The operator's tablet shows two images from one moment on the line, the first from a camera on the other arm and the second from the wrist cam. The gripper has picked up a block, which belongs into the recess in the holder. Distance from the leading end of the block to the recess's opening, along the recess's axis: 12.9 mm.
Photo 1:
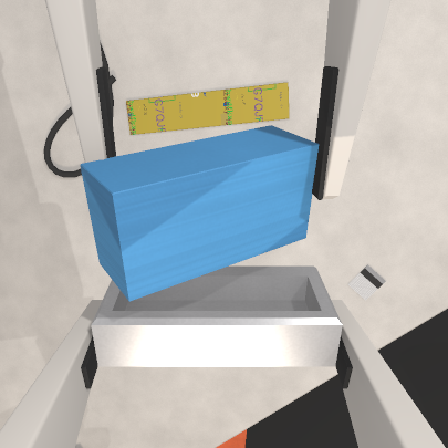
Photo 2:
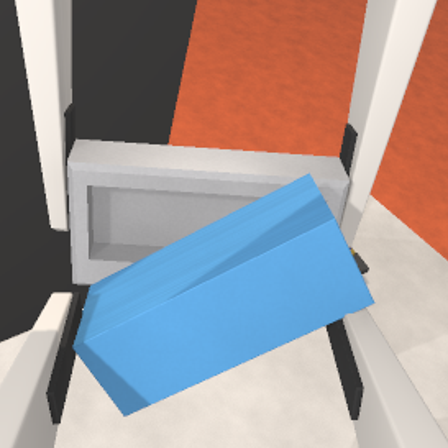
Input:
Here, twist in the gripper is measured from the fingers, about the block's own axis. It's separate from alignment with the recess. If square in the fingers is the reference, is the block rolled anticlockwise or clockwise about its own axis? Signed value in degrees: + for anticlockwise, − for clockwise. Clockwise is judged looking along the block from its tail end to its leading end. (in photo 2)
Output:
+27

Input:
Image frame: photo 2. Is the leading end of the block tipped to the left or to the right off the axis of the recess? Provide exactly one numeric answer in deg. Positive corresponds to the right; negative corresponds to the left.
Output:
-1

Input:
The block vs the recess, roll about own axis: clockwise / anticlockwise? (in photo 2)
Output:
anticlockwise

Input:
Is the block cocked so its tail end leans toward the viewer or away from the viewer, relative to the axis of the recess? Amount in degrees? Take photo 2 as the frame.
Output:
8° toward

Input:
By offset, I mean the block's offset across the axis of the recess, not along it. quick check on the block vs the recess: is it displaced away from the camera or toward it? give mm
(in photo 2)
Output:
away from the camera, 2.5 mm

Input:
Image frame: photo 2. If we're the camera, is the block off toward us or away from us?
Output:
away from us

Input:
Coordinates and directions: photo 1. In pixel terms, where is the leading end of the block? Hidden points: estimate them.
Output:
(207, 250)

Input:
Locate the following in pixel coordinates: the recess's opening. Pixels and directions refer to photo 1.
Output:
(216, 292)

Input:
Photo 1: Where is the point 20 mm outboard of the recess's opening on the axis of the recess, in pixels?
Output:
(216, 230)

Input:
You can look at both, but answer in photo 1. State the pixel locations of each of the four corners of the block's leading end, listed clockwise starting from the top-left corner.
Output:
(99, 264), (264, 213), (306, 238), (129, 302)

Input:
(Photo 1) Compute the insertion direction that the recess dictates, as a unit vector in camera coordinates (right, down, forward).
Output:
[0.00, 0.87, 0.50]

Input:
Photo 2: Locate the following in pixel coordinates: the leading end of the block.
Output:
(215, 265)

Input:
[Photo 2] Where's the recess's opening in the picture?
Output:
(204, 231)

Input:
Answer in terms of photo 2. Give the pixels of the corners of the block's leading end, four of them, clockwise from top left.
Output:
(90, 284), (309, 172), (344, 246), (134, 347)

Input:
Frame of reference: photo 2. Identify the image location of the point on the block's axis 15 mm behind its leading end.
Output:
(218, 294)

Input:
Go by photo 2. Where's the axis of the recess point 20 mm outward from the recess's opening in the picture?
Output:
(205, 273)

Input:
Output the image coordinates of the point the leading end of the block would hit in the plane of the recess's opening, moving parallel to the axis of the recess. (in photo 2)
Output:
(214, 239)

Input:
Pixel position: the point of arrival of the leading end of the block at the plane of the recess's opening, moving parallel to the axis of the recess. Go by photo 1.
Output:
(207, 288)
